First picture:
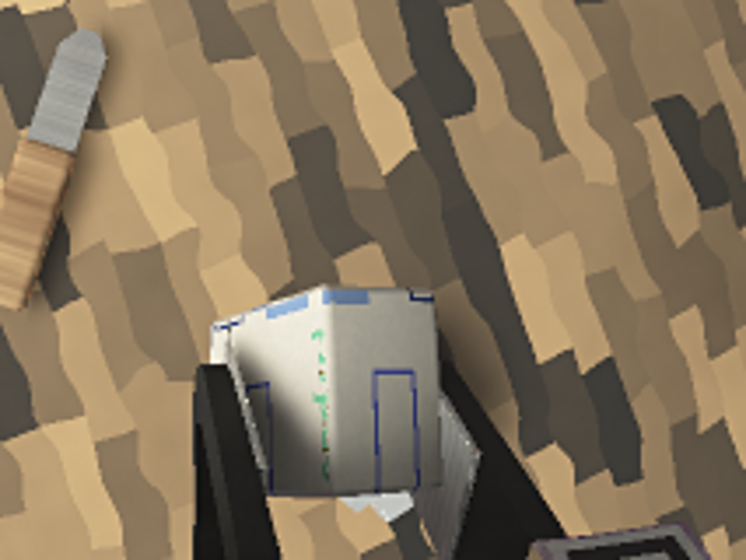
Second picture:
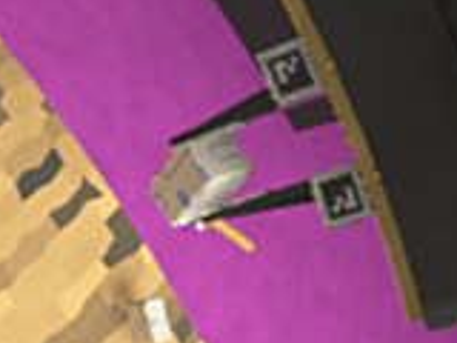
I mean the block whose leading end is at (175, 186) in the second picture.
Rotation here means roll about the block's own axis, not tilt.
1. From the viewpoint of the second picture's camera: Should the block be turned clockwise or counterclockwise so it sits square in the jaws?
Clockwise
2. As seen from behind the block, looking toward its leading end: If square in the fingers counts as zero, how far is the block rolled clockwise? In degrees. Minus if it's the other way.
18.5
